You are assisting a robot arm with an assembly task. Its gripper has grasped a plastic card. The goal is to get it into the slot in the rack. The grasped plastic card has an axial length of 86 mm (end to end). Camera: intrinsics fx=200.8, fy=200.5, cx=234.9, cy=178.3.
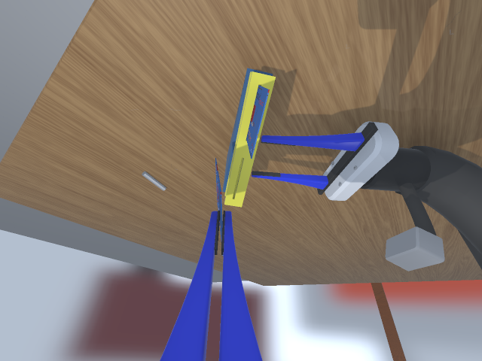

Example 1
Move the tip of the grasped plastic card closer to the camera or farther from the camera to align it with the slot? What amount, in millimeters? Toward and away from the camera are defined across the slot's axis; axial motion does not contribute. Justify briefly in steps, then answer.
Tip at (216,181), slot at (237,179)
Gap along the axis ≈ 10.9 mm
Pushed straight in, it lands at (217,176)
Its miss has a component of 2.1 px closer to the camera
Scale that way ≈ 0.76 px/mm
Offset = 2.1 / 0.76 = 2.8 mm
Answer: 2.8 mm farther

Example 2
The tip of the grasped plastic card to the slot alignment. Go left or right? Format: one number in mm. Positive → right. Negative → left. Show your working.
Tip at (216,181), slot at (237,179)
Gap along the axis ≈ 10.9 mm
Pushed straight in, it lands at (217,176)
Its miss has a component of 20.8 px left
Scale that way ≈ 0.86 px/mm
Offset = 20.8 / 0.86 = 24.2 mm
Answer: 24.2

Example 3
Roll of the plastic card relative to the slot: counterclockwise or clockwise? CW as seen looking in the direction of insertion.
counterclockwise

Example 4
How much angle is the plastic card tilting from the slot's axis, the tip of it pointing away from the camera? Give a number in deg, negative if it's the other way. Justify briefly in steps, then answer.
Tip at (216,181)
50 mm back along its center line: (219,202)
If it were straight, that would be at (213,208)
The difference has a component of 5.5 px closer to the camera
At about 0.93 px/mm, that's 5.5 / 0.93 = 5.9 mm
Its tail end leans asin(5.9 / 50) = 7° that way, so its tip points farther from the camera
Answer: 7

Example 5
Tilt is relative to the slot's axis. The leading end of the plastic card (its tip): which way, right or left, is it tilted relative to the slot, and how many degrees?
Left, 6°

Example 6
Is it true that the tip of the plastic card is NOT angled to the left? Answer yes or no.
no
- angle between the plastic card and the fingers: 9 degrees
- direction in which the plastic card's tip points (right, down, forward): [-0.13, -0.36, 0.92]
